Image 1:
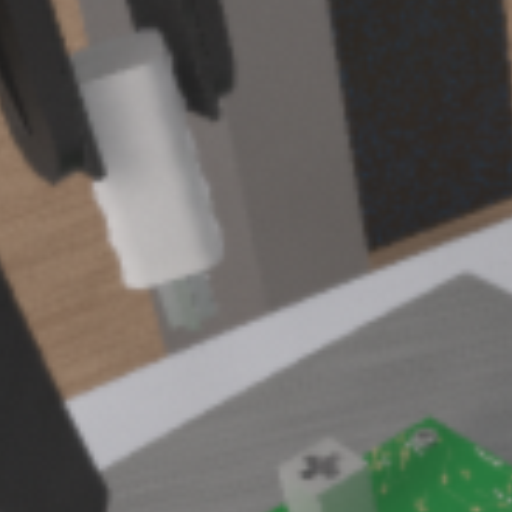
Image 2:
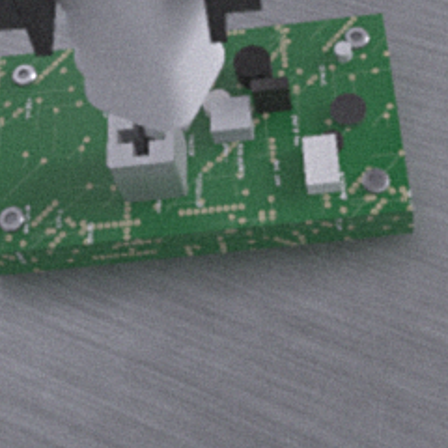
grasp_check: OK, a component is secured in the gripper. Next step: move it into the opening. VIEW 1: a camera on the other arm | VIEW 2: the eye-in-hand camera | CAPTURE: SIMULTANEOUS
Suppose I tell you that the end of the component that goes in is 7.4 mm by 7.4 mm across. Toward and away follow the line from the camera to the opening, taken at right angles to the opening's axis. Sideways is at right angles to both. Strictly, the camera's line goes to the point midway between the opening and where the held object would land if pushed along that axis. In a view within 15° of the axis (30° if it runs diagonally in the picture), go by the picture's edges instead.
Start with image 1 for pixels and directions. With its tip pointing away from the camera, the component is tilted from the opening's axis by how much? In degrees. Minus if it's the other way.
2
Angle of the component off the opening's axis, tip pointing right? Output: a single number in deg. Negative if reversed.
3
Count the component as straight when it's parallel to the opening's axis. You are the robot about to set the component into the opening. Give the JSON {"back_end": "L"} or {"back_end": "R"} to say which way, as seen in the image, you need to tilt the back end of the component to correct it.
{"back_end": "R"}
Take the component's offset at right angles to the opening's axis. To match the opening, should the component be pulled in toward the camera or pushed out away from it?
Pulled in
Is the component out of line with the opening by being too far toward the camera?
No
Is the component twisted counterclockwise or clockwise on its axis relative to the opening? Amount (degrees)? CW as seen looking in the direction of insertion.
27° clockwise
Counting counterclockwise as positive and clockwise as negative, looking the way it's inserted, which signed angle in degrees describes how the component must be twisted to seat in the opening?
27°
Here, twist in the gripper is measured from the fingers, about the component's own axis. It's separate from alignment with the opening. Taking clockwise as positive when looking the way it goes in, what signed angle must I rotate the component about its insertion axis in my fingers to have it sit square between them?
-27°
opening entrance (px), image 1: [322, 465]
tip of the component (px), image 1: [193, 318]
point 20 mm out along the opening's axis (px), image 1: [299, 361]
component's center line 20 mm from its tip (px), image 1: [157, 206]
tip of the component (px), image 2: [165, 117]
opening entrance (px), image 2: [140, 134]
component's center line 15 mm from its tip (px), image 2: [151, 56]
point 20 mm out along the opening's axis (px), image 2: [114, 69]
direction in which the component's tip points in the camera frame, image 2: [0.05, 0.62, 0.78]
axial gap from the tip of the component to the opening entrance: 27.3 mm
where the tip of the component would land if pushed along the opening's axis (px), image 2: [197, 204]
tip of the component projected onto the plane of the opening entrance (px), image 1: [231, 458]
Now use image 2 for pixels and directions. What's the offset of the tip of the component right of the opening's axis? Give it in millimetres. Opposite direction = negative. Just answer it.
4.4
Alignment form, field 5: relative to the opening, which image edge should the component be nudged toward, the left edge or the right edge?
Left edge
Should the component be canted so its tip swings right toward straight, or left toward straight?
Right
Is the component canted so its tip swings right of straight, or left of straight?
Left
